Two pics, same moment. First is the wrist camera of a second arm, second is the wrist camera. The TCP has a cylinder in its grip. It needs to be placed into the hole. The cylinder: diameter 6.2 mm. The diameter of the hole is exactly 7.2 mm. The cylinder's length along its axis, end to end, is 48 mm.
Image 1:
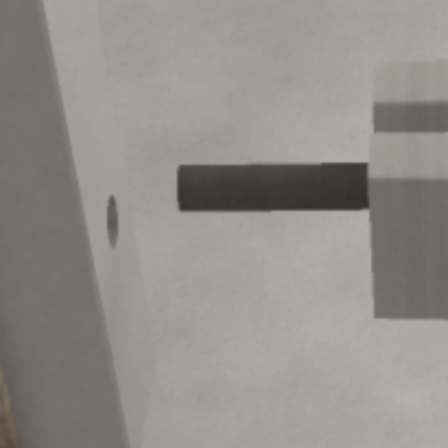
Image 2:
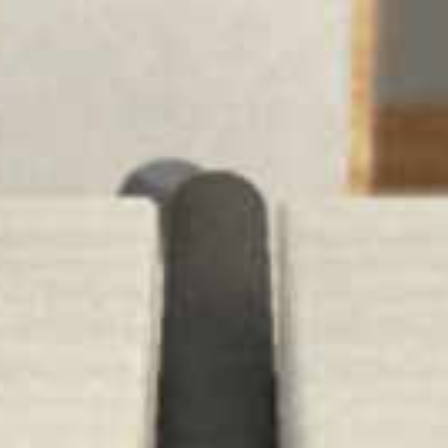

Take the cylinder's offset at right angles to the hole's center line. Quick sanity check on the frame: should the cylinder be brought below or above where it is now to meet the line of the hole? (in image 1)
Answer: Below

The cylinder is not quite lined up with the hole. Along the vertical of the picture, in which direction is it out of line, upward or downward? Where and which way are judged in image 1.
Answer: Upward

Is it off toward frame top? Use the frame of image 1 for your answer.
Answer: Yes
